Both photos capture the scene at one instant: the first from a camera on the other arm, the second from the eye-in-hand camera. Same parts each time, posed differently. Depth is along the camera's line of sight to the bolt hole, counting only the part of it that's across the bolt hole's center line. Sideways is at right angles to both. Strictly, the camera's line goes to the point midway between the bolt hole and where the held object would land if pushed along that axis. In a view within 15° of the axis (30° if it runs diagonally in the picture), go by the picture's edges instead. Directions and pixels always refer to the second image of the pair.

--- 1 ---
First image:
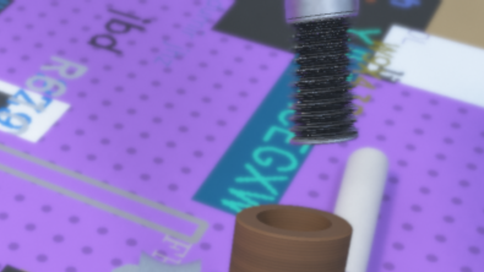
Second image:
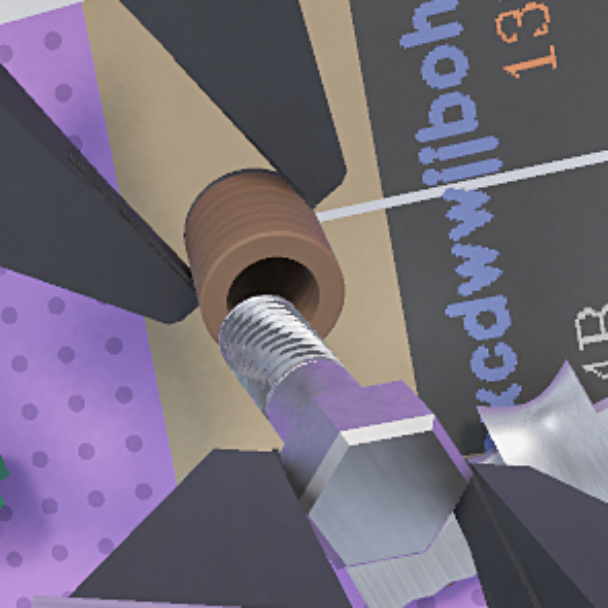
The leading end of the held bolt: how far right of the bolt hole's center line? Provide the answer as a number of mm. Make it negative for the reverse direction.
-2.8

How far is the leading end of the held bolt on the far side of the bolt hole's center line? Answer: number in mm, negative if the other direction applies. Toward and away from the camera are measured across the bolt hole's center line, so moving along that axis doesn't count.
-3.0

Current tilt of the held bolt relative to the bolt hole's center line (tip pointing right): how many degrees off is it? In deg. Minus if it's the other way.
-11
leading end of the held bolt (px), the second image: [258, 332]

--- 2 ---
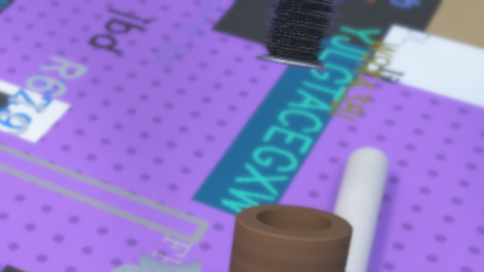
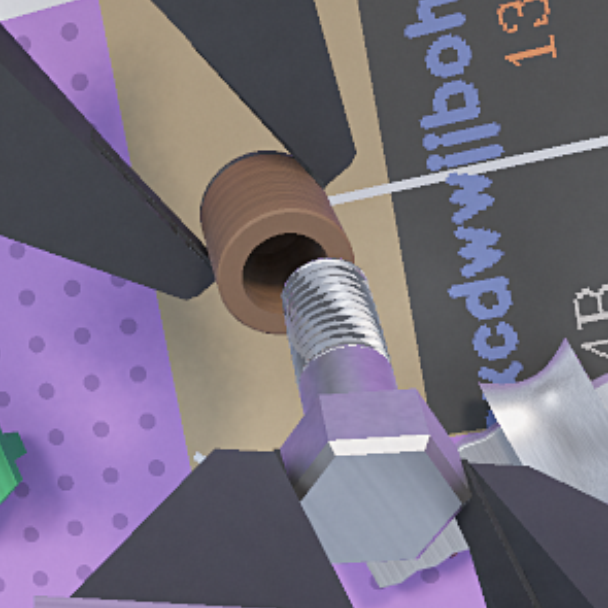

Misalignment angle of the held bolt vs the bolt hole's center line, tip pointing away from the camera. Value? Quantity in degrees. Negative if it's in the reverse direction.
-8

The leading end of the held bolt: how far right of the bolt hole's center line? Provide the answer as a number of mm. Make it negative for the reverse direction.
3.3

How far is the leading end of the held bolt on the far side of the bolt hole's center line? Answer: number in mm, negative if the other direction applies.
-7.0

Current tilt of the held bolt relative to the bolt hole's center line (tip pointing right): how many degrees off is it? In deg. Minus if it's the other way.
5
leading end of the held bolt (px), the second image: [324, 293]

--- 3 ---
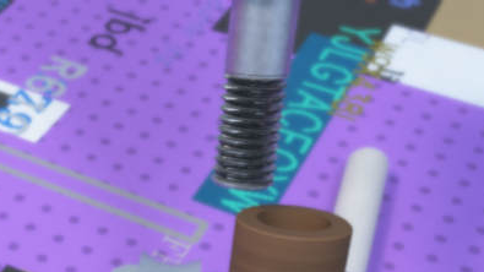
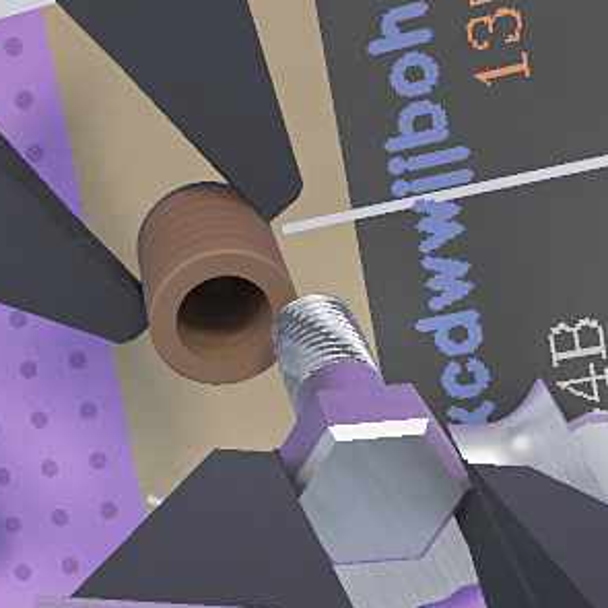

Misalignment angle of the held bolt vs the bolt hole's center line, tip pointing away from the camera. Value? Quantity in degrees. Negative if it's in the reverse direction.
0

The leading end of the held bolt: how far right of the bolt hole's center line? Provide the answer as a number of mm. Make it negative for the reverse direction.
9.2

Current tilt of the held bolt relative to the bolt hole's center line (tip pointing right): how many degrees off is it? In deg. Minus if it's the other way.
0
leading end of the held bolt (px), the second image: [313, 331]

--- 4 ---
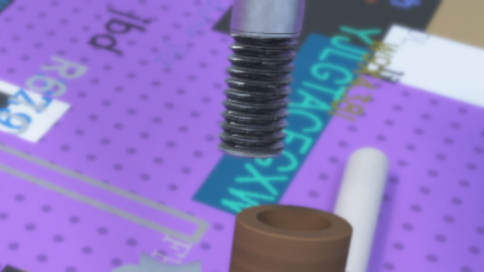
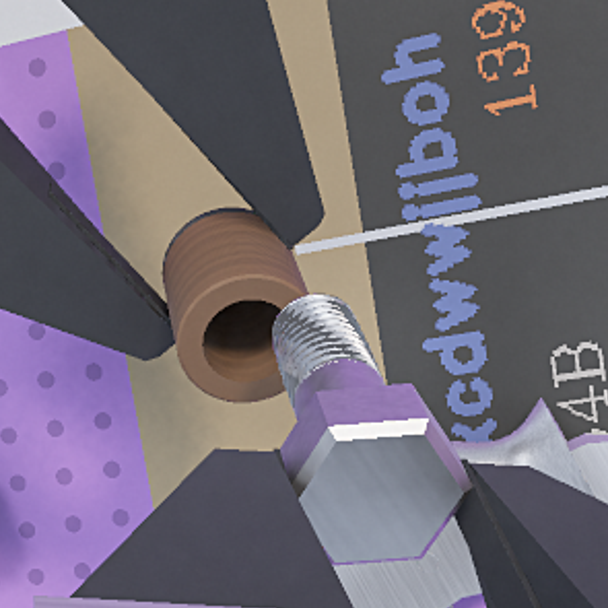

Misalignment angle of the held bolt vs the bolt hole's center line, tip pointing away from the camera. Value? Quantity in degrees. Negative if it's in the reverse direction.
0

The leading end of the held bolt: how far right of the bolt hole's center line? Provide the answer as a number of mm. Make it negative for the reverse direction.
7.5

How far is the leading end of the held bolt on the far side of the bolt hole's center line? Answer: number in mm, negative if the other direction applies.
-3.9

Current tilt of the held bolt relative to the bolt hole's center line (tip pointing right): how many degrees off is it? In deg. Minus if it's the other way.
0
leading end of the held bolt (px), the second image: [313, 331]

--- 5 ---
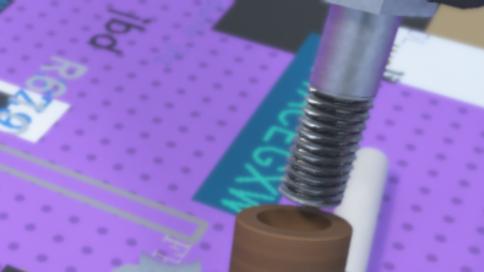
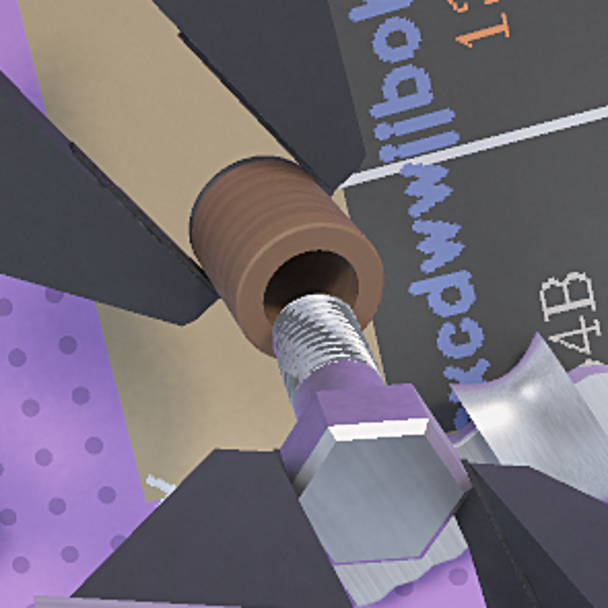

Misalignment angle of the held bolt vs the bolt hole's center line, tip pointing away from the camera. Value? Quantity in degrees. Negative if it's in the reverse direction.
6

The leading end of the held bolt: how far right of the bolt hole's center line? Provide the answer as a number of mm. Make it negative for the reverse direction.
-2.1

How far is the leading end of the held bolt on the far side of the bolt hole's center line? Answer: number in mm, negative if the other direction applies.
2.2

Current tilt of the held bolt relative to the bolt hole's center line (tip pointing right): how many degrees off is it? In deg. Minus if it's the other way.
6
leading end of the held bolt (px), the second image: [313, 331]
